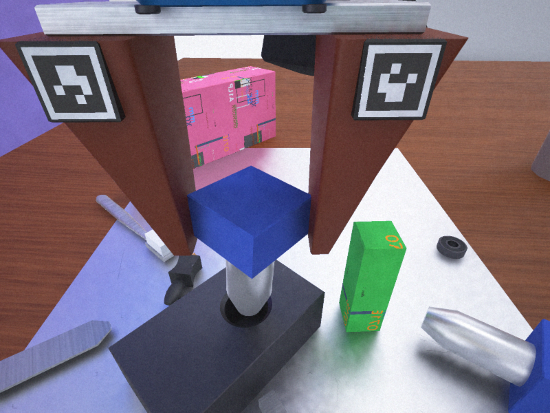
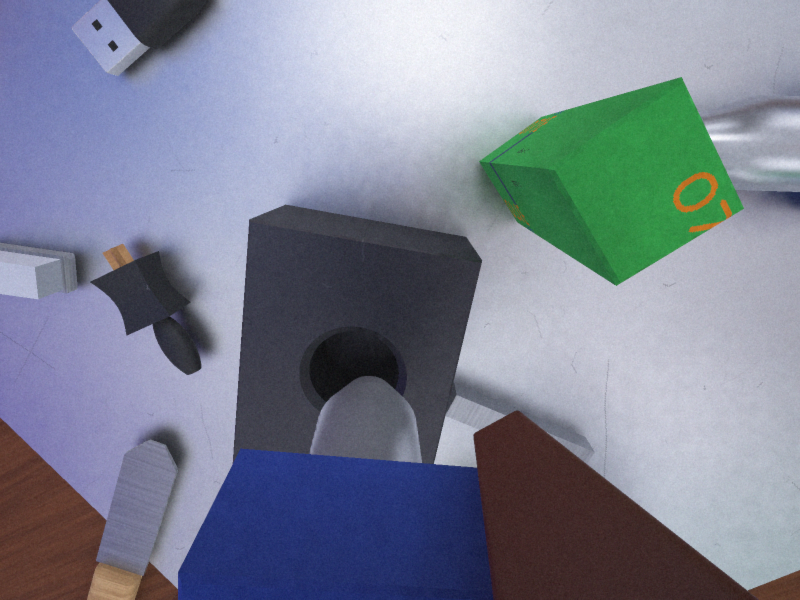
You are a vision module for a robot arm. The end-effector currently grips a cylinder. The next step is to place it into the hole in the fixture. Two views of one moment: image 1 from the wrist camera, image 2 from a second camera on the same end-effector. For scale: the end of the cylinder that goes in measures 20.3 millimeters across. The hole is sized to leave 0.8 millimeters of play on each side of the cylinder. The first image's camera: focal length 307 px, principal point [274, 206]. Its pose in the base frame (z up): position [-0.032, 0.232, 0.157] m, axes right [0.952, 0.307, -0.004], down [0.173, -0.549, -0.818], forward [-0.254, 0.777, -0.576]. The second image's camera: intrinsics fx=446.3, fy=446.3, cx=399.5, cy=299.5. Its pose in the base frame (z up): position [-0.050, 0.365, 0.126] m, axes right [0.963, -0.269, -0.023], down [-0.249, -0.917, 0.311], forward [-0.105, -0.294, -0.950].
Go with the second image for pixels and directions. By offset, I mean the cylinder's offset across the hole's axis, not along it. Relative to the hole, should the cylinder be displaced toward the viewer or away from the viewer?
Toward the viewer
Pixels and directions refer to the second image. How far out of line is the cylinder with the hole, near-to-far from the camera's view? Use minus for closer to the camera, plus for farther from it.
+1.9 mm
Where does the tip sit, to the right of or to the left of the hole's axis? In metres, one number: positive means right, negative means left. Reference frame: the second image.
0.0047
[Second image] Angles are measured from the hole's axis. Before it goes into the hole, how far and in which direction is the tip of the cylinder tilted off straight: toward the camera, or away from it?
2.7° away from the camera
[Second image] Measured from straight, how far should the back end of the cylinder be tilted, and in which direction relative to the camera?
2.7°, away from the camera
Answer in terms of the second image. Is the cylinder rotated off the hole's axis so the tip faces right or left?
Left
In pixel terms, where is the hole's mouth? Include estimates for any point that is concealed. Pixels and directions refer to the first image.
[246, 304]
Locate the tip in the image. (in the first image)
[248, 305]
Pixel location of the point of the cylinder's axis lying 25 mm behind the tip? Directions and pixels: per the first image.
[249, 268]
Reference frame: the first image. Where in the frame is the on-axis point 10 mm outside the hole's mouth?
[244, 290]
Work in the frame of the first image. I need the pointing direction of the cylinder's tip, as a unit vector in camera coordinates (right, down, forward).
[-0.07, 0.81, 0.58]
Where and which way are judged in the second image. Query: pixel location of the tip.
[368, 399]
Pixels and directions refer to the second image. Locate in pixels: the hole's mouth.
[353, 376]
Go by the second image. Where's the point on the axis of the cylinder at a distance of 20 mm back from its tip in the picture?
[366, 452]
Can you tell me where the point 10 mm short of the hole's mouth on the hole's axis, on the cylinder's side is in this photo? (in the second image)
[347, 398]
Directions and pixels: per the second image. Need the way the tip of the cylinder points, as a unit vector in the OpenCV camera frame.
[-0.04, -0.28, 0.96]
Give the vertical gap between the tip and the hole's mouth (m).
0.0056
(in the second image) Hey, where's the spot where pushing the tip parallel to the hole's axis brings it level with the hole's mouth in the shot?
[370, 387]
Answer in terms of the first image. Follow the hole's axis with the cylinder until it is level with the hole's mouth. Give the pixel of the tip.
[249, 312]
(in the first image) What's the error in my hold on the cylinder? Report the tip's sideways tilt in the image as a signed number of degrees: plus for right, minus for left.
-4.0°
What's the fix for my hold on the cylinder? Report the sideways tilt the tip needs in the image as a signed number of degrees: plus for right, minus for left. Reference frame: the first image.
4.0°
